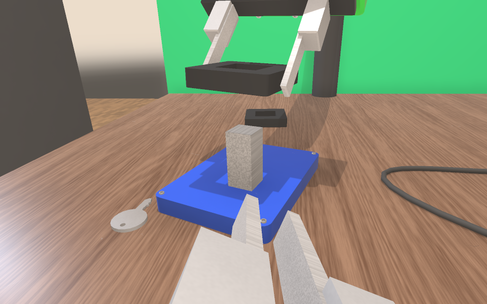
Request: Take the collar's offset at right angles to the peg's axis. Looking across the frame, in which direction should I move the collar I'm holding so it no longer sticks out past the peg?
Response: To the left.
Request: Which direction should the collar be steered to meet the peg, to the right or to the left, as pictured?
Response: It should be steered to the left.
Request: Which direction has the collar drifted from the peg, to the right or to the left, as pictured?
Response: It has drifted to the right.
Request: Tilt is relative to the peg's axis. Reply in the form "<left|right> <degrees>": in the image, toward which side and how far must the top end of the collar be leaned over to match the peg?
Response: left 2
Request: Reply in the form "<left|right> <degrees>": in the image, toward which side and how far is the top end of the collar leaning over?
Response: right 2
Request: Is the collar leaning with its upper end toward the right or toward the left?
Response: Its upper end is leaning toward the right.
